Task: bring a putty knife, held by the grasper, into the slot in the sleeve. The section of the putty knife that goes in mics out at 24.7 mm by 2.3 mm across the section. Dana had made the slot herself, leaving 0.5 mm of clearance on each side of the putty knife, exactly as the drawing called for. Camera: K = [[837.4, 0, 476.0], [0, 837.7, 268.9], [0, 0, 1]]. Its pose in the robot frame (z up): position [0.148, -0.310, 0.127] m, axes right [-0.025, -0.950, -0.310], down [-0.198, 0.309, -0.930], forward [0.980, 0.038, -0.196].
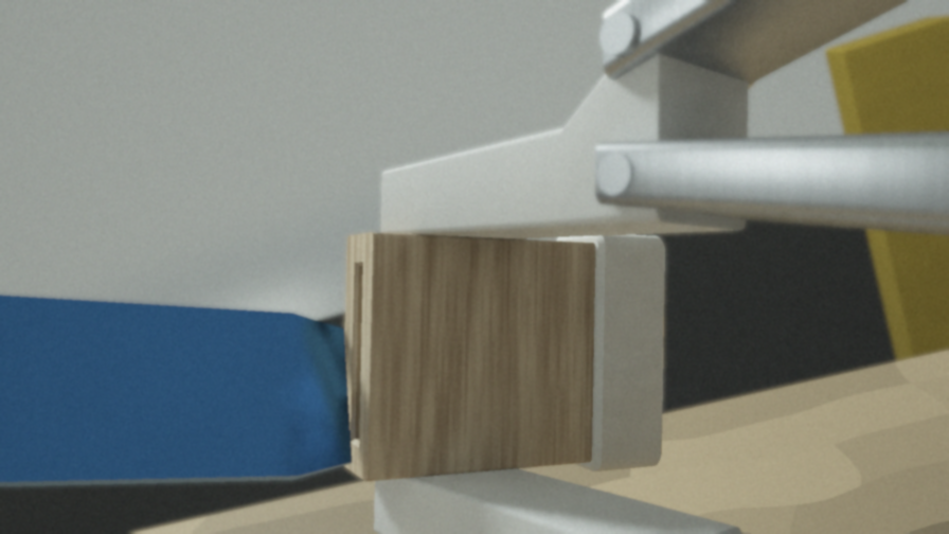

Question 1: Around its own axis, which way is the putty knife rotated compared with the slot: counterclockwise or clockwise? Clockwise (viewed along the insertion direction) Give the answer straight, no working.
counterclockwise
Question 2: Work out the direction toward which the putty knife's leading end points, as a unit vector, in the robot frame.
[0.37, -0.82, -0.44]
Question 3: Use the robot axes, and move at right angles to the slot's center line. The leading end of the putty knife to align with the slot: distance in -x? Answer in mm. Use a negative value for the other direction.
+0.6
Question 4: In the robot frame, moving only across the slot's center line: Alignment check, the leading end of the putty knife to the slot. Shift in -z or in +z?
+z
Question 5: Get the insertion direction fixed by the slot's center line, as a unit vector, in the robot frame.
[0.39, -0.84, -0.39]
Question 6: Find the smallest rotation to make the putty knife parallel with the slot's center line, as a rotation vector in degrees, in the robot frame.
[-3, -2, 0]
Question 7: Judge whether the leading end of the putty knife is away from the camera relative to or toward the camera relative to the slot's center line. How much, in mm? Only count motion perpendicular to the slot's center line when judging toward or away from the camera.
away, 2.8 mm
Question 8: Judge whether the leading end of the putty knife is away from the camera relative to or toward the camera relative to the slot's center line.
away
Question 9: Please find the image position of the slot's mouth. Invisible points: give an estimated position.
(356, 353)
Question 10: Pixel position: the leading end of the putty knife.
(346, 394)
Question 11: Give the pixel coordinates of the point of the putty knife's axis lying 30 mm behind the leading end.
(129, 389)
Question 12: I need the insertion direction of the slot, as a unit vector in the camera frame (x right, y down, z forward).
[0.90, 0.02, 0.43]
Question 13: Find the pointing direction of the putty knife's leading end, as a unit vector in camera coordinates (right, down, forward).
[0.90, 0.08, 0.42]
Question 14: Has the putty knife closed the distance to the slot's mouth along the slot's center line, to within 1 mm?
yes
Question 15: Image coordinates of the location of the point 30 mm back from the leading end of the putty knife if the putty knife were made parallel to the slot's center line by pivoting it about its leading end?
(128, 402)
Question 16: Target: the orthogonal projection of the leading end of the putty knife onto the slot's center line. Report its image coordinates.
(351, 353)
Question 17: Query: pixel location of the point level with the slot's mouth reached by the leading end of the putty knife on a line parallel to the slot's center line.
(351, 393)
